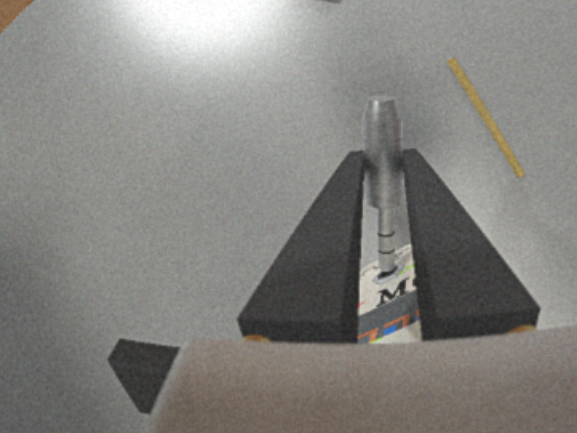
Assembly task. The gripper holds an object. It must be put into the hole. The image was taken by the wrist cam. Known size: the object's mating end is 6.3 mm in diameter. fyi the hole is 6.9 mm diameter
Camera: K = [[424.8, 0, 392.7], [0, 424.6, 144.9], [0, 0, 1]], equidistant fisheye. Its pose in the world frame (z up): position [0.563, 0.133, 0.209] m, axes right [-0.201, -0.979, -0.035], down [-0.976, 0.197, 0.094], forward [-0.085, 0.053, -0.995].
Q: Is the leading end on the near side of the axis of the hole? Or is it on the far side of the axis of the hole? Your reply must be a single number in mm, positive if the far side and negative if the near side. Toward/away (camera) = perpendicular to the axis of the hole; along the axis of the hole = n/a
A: 0
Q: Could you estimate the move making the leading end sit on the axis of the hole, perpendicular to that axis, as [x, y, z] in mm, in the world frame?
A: [-0.2, 0.5, 0.4]
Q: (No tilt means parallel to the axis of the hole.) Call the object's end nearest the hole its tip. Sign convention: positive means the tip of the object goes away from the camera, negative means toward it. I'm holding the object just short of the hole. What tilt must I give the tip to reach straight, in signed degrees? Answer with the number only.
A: -22
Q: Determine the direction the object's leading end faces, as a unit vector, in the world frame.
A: [-0.95, 0.18, -0.25]
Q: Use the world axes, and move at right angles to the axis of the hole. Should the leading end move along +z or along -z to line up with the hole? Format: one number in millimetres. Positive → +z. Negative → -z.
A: 0
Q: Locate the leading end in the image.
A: (387, 268)
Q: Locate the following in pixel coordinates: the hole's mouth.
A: (387, 272)
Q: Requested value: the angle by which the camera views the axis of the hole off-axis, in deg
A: 72
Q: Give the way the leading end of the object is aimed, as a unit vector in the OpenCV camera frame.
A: [0.02, 0.94, 0.34]
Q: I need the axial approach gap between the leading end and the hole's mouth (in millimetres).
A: 1
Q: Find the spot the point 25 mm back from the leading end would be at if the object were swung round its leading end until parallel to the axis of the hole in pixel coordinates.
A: (354, 213)
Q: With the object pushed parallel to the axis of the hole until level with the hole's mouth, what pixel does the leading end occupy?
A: (388, 271)
